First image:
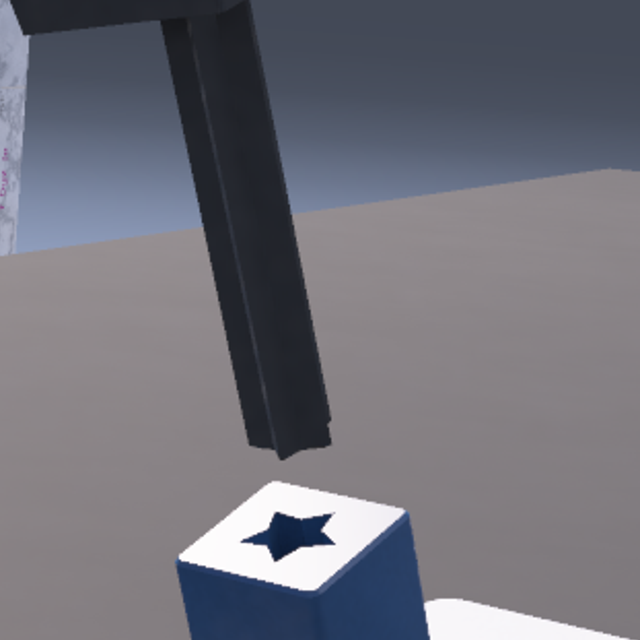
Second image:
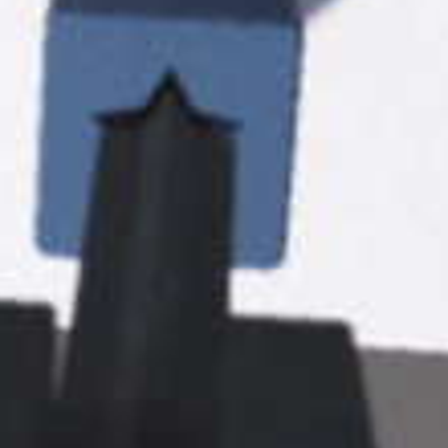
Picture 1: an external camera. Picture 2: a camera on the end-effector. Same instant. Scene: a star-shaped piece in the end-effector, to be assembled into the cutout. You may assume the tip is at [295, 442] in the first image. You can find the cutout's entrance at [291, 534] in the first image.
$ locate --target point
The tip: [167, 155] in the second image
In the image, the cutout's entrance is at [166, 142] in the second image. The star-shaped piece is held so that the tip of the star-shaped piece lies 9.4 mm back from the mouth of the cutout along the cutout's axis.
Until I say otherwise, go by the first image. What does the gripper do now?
Shift the star-shaped piece 1.7 mm to the left and 1.6 mm away from the viewer. Then slide it straight in.
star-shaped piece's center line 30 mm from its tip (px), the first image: [227, 105]
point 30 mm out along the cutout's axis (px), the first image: [231, 213]
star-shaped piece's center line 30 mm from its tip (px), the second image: [144, 386]
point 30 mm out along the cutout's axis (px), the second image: [153, 338]
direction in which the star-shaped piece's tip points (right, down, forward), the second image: [0.12, -0.42, 0.90]
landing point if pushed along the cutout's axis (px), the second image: [170, 103]
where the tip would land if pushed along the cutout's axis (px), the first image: [313, 540]

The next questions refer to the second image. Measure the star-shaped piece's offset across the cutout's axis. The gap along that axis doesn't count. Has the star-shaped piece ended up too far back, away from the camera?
No

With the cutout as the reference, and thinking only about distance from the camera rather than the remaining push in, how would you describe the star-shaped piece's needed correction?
Further from the camera

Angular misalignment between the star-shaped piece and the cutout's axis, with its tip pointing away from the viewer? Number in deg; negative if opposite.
-2

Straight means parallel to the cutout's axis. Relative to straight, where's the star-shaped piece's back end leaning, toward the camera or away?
It's leaning away from the camera.

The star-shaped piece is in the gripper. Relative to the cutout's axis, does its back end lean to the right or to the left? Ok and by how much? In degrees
left, 1°
